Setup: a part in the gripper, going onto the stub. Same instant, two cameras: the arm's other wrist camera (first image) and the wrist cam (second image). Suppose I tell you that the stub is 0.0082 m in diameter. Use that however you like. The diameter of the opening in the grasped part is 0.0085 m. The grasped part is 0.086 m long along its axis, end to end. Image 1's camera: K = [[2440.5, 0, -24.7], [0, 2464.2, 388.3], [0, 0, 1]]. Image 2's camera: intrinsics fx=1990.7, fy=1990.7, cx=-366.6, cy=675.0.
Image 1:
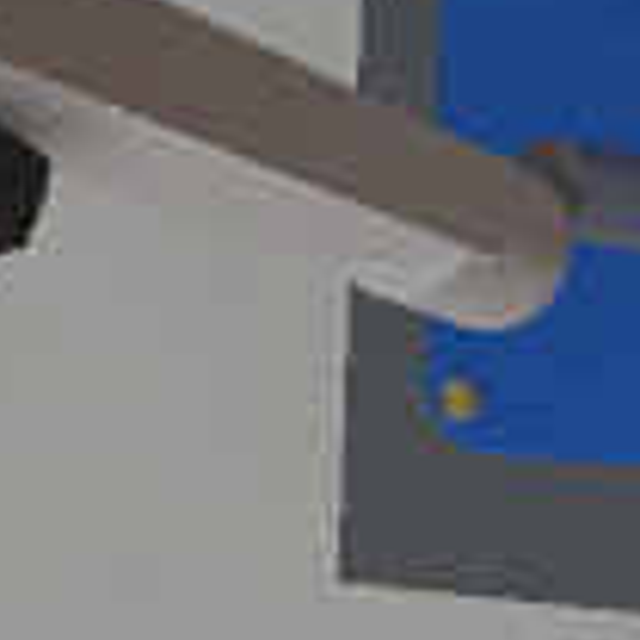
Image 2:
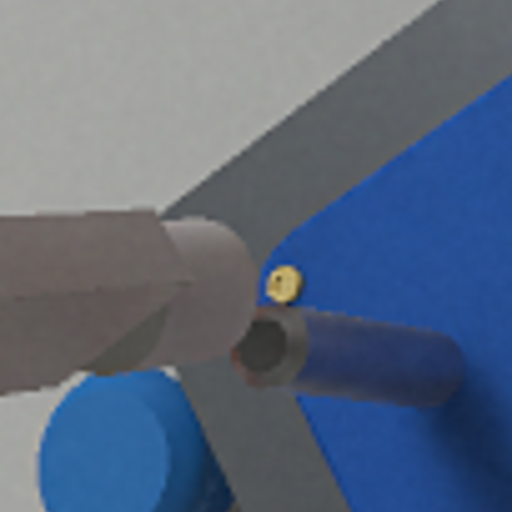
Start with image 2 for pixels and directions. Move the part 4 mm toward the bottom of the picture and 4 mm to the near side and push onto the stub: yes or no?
No. Tilt the part's rear end 8° toward the top of the picture, pivoting on its leading end. Then make that move, and guide it straight on.
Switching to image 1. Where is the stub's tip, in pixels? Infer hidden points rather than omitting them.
(537, 185)
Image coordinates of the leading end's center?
(496, 249)
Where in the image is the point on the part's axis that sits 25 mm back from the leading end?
(334, 184)
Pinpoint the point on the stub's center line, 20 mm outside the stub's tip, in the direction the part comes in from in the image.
(395, 161)
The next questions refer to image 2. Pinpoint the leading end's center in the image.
(196, 291)
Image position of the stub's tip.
(261, 345)
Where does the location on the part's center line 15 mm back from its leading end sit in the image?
(102, 301)
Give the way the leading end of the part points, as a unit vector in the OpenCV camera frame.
[0.74, -0.18, 0.65]
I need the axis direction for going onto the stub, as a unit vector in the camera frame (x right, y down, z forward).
[0.73, -0.04, 0.68]
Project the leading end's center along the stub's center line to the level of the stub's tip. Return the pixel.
(232, 297)
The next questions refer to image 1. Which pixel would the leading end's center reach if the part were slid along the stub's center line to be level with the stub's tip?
(539, 255)
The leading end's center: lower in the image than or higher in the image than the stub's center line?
Lower
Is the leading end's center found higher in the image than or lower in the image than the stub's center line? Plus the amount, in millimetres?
6 mm lower
